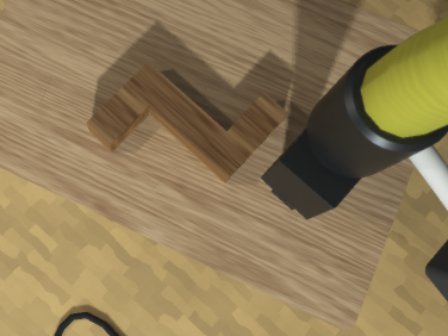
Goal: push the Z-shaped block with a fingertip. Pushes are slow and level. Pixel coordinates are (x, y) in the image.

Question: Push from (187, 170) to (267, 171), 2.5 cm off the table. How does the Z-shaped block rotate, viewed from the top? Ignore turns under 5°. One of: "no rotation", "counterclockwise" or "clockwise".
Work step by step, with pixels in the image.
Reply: In the image, it goes mostly right.
The center of mass is at (186, 122).
The push's line passes below the center of mass.
Pushing right, below the center of mass, turns it counterclockwise.
Answer: counterclockwise
